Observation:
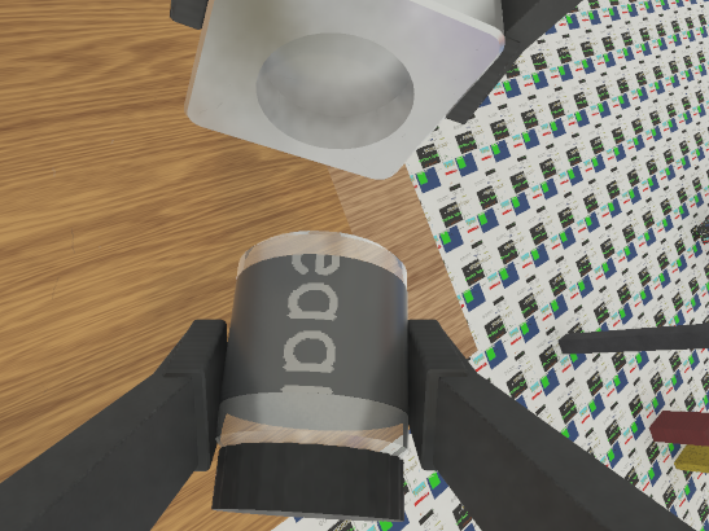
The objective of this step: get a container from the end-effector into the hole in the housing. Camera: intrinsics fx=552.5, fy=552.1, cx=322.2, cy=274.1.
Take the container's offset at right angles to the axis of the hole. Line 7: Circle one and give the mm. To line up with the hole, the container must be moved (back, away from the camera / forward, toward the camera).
Forward, toward the camera, 4.2 mm
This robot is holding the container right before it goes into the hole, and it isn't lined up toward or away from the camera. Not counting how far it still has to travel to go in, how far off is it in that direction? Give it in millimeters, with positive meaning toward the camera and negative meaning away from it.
-4.2 mm
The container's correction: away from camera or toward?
Toward the camera.
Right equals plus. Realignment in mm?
-0.8 mm
